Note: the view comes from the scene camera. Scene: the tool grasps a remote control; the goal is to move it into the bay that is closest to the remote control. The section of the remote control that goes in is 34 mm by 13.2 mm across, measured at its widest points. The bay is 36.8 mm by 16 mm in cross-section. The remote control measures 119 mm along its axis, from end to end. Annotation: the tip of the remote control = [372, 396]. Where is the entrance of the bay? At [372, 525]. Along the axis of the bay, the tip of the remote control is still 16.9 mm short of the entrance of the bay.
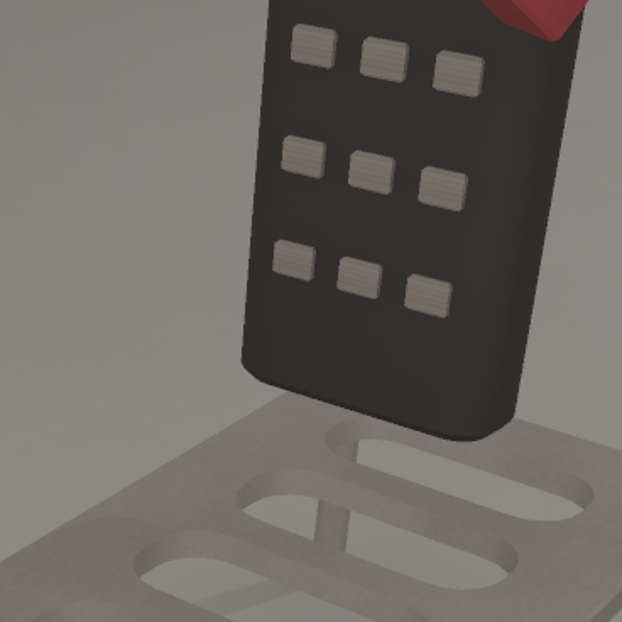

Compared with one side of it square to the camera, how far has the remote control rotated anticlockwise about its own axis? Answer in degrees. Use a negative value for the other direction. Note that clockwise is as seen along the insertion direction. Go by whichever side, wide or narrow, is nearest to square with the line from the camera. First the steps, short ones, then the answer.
Across its tip, its midline runs from [262, 362] to [492, 432]
Square to the camera, that would run from [243, 383] to [504, 409]
So it's rolled about 26° clockwise
Answer: -26
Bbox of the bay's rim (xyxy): [236, 469, 518, 588]
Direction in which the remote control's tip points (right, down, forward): [-0.02, 0.85, 0.53]
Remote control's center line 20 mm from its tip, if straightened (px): [392, 235]
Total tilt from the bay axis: 0°
